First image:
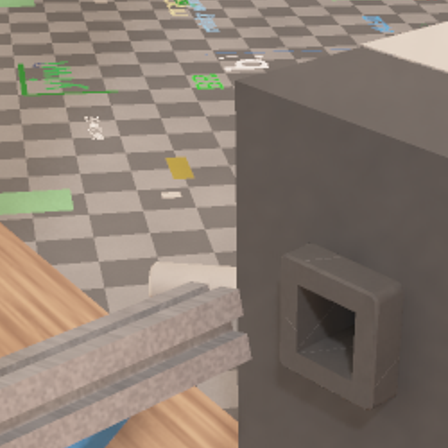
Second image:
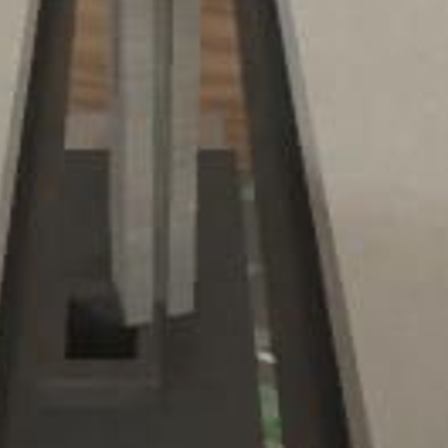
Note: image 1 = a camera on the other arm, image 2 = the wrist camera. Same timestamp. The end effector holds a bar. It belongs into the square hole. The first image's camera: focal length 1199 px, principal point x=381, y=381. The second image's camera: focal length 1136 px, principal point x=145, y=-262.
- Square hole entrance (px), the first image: x=324, y=333
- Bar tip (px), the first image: x=221, y=319
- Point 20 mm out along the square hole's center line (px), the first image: x=218, y=384
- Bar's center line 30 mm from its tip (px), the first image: x=34, y=401
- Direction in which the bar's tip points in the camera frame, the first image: [0.66, -0.36, 0.66]
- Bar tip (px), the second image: x=151, y=290
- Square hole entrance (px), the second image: x=102, y=327
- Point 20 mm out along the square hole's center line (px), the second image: x=100, y=233
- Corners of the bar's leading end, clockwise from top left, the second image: x=111, y=270, x=174, y=256, x=193, y=311, x=127, y=326
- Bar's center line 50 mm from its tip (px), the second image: x=152, y=19
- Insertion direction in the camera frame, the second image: [0.00, 0.91, 0.41]
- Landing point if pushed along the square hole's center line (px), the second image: x=151, y=348
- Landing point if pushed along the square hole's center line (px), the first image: x=286, y=291

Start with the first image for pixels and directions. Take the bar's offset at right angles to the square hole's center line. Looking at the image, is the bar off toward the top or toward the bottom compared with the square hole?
It's off toward the top of the image.

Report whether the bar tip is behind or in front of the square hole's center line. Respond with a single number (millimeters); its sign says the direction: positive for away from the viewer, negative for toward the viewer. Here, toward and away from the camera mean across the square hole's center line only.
3.8

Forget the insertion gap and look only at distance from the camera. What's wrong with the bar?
Too far from the camera.

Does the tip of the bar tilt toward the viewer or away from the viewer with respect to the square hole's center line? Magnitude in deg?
0 deg

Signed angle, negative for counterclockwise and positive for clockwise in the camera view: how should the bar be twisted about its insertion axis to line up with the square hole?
14°
